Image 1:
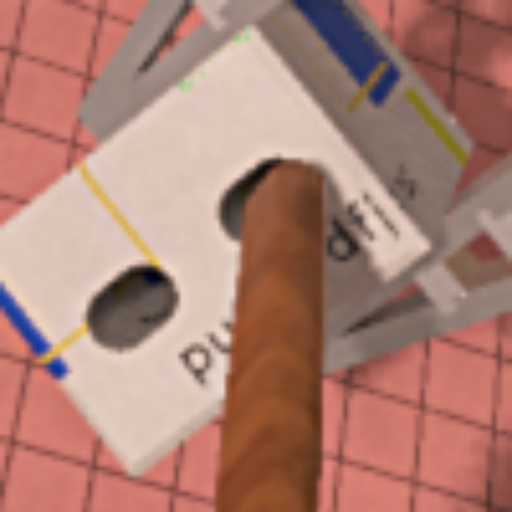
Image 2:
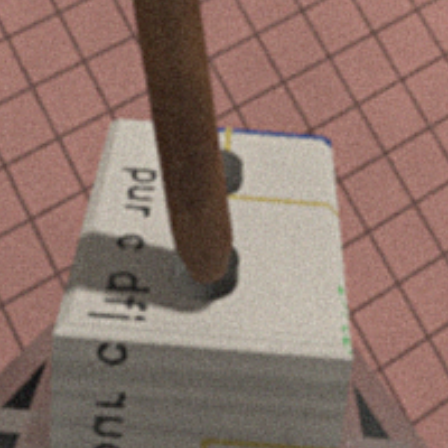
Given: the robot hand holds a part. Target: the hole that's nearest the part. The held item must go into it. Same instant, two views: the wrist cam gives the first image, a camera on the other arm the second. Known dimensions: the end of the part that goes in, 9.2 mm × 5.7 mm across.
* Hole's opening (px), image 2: (205, 267)
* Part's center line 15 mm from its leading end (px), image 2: (185, 131)
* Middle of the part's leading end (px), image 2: (206, 265)
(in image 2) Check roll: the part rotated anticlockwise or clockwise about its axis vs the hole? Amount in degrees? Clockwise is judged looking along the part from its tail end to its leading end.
13.2° anticlockwise
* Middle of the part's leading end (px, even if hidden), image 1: (284, 187)
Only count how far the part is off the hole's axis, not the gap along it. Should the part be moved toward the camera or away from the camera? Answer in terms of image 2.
away from the camera
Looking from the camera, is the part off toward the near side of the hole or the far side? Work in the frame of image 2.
Near side
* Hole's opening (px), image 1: (265, 202)
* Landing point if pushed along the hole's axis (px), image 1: (288, 182)
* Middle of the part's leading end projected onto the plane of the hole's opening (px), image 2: (204, 287)
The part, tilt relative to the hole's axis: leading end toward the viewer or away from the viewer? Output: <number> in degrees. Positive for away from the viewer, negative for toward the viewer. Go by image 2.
0.0
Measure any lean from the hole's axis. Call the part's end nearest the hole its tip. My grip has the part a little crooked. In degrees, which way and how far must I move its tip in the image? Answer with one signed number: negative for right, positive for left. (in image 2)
11.3°
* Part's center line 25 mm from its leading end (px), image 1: (279, 284)
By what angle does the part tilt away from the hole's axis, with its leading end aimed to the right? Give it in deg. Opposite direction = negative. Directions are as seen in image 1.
-7.2
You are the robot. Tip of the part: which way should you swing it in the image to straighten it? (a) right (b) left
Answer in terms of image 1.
a
